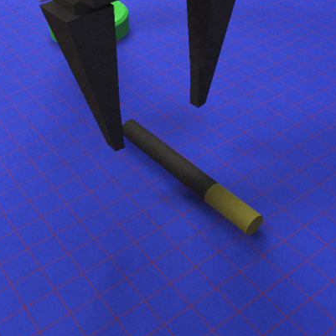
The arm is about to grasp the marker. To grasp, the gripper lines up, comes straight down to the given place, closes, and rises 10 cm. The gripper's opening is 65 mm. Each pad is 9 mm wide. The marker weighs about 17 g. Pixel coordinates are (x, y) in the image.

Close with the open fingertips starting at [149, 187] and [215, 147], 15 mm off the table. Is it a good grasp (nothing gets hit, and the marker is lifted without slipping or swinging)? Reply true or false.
false
